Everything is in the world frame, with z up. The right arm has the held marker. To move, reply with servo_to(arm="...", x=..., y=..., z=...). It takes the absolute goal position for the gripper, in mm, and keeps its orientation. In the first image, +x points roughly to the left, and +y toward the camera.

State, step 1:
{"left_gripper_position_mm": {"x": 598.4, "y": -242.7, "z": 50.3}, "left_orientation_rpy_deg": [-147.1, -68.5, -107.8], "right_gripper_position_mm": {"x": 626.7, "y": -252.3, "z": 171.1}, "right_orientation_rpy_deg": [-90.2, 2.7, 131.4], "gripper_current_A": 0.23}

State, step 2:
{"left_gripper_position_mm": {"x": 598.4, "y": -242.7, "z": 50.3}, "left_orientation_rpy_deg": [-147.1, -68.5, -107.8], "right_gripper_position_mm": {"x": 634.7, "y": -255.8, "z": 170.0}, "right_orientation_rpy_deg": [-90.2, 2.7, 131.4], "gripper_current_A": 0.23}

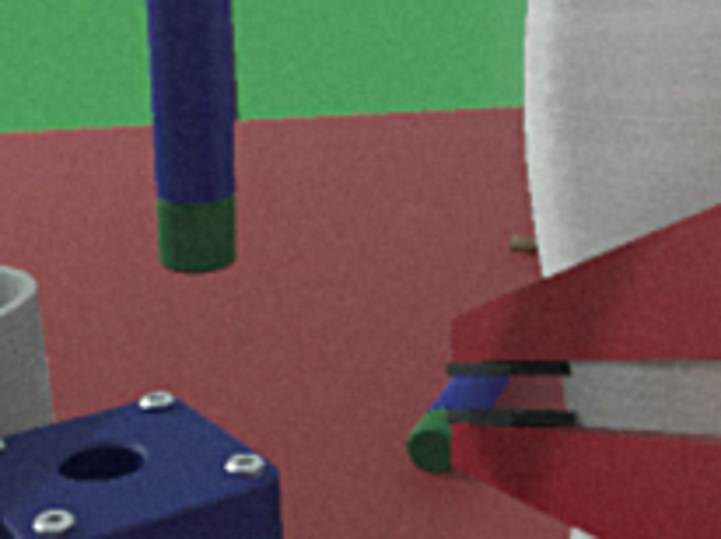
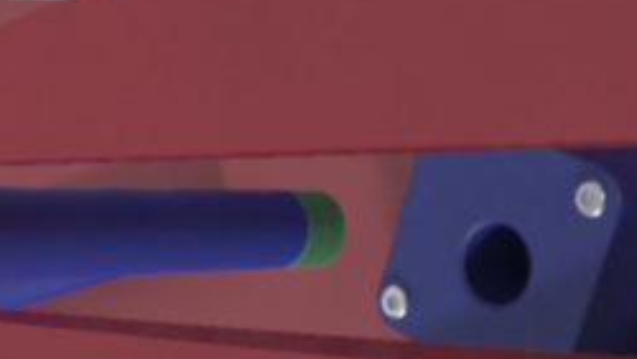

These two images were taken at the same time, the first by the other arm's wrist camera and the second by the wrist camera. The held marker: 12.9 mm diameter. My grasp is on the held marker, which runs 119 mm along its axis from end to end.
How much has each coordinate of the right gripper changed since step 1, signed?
{"x": 8.0, "y": -3.5, "z": -1.1}
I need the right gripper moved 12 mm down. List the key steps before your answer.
Now at {"x": 634.7, "y": -255.8, "z": 170.0}
Move by {"x": 0.0, "y": 0.0, "z": -12.0}
x: 634.7 + 0.0 = 634.7
y: -255.8 + 0.0 = -255.8
z: 170.0 - 12.0 = 158.0
Answer: servo_to(arm="right", x=634.7, y=-255.8, z=158.0)
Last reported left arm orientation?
[-147.1, -68.5, -107.8]
